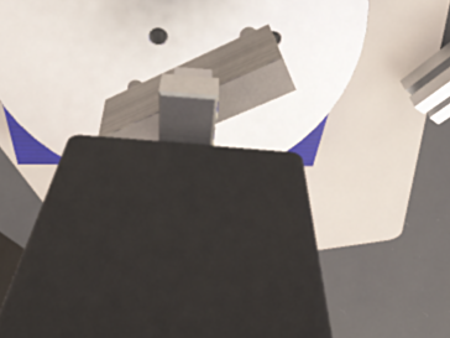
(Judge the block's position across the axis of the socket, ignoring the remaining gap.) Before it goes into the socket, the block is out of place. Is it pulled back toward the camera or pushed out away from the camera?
Pulled back
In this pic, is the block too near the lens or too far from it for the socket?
Too near
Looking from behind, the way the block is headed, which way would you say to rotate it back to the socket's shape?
Clockwise.
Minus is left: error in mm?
-10.6 mm
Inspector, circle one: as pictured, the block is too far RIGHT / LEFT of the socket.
Left
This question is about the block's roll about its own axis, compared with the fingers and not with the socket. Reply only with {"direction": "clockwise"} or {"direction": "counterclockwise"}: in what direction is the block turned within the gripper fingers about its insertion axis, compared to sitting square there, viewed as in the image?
{"direction": "counterclockwise"}
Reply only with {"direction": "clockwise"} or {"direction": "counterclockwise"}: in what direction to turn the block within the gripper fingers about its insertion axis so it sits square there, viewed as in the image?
{"direction": "clockwise"}
